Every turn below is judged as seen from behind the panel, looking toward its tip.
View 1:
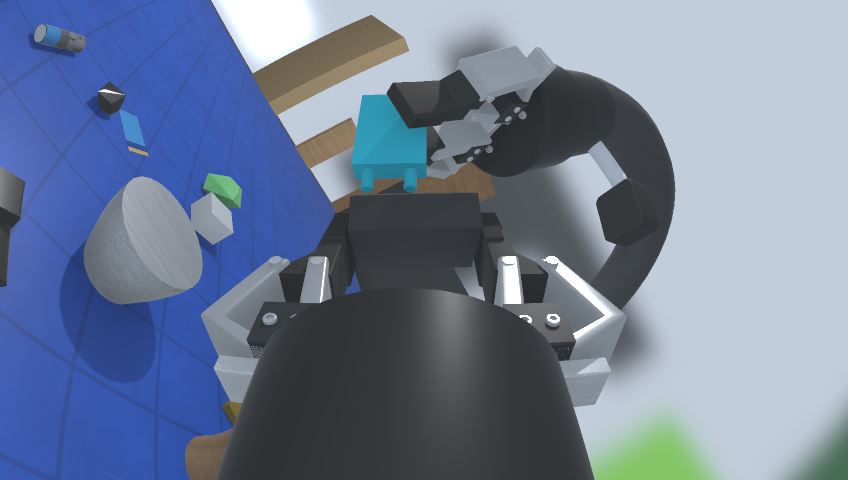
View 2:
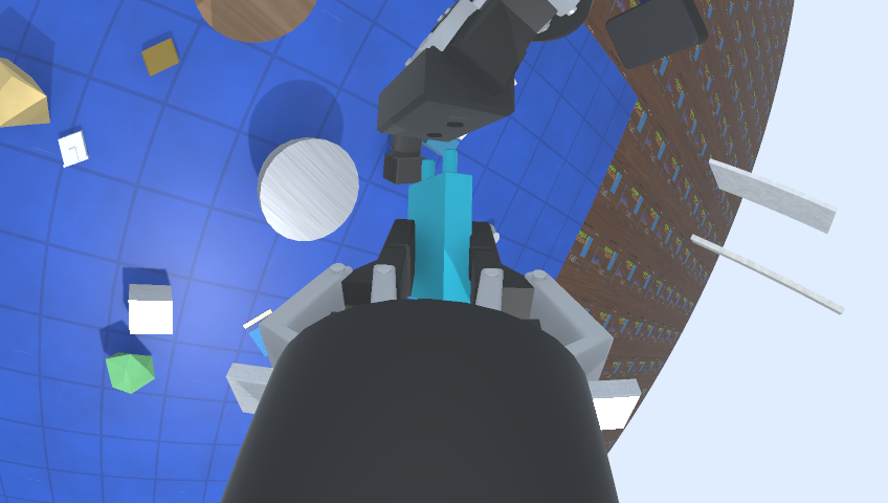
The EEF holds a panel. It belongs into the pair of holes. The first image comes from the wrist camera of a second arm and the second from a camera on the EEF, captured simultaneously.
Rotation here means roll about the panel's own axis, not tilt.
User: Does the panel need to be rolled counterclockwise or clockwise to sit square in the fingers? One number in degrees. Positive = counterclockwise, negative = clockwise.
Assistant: 29
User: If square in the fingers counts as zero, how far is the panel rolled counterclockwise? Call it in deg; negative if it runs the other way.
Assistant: -29
